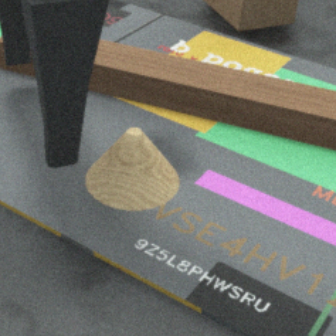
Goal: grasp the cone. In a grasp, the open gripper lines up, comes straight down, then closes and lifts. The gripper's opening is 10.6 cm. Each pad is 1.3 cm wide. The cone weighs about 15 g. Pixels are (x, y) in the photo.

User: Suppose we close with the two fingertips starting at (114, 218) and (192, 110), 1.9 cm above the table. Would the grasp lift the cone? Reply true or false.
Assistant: false
